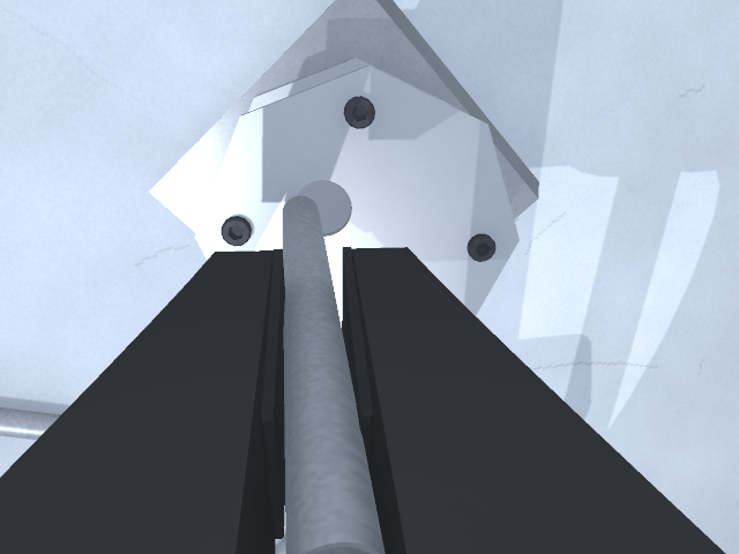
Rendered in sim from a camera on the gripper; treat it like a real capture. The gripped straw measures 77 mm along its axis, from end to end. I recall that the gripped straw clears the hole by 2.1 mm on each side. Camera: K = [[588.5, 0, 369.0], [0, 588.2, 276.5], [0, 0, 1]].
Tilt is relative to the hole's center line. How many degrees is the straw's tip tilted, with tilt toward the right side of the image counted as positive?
-2°
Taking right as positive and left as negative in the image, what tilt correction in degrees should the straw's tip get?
2°
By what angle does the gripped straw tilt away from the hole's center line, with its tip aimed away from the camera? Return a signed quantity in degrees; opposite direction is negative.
-1
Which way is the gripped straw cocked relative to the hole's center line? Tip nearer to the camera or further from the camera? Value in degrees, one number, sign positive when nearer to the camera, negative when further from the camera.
+1
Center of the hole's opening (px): (322, 208)
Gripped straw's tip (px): (300, 213)
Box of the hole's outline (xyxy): [293, 180, 351, 236]
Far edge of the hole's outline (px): (323, 236)
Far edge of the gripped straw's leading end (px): (301, 230)
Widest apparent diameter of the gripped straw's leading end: 37 px
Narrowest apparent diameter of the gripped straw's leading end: 35 px
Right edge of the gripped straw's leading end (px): (318, 212)
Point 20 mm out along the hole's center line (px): (326, 245)
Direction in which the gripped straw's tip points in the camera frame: [-0.14, -0.41, 0.90]
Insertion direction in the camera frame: [-0.10, -0.39, 0.92]
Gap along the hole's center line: 2.2 mm
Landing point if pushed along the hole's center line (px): (300, 209)
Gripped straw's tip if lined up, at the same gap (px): (323, 212)
